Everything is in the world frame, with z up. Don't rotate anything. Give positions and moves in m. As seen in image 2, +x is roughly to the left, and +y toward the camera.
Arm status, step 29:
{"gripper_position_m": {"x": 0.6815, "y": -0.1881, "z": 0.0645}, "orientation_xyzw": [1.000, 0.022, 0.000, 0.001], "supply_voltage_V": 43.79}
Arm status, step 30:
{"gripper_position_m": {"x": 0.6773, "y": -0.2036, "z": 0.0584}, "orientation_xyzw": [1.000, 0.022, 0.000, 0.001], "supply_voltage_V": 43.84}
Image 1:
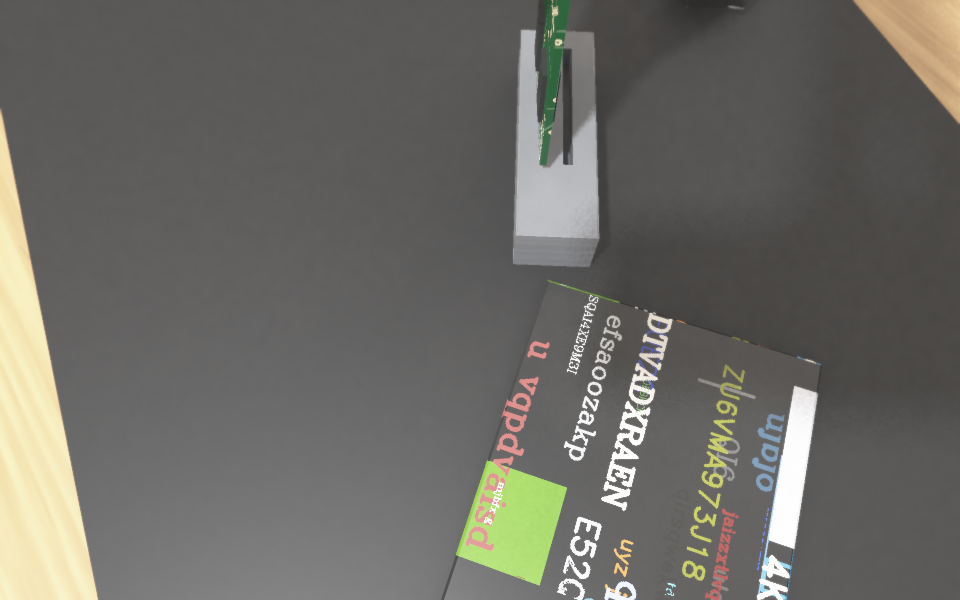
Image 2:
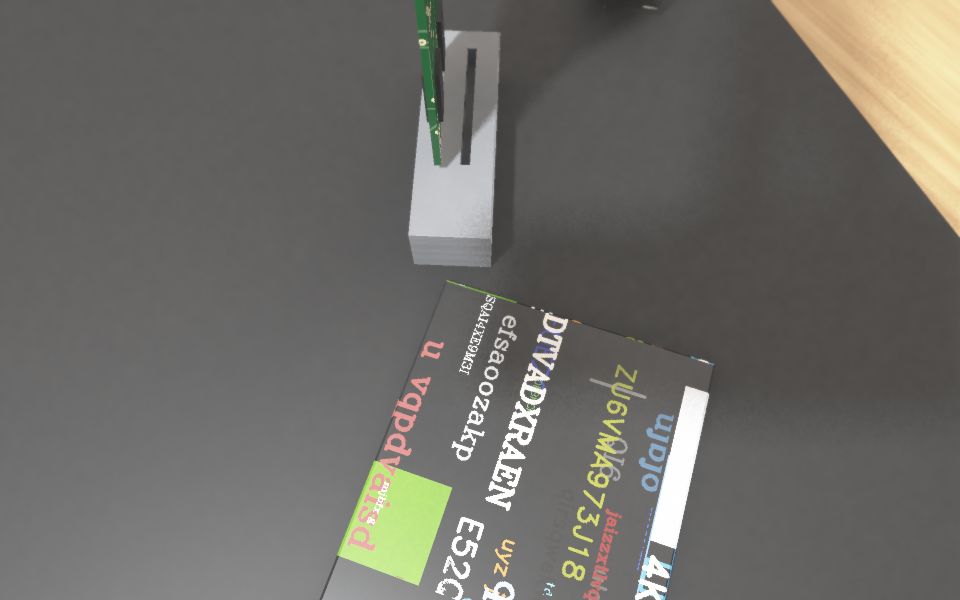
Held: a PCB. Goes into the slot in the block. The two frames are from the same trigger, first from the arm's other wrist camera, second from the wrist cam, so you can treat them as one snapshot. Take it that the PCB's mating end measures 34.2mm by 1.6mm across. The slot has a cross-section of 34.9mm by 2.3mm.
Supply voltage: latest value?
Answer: 43.84 V
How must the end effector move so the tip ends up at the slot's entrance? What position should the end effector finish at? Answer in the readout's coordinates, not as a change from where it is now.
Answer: {"x": 0.6705, "y": -0.2065, "z": 0.0557}
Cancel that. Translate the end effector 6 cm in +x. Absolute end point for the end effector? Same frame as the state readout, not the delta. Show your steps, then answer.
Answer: Now at {"x": 0.6773, "y": -0.2036, "z": 0.0584}
Move by {"x": 0.0600, "y": 0.0000, "z": 0.0000}
x: 0.6773 + 0.0600 = 0.7373
y: -0.2036 + 0.0000 = -0.2036
z: 0.0584 + 0.0000 = 0.0584
So: {"x": 0.7373, "y": -0.2036, "z": 0.0584}
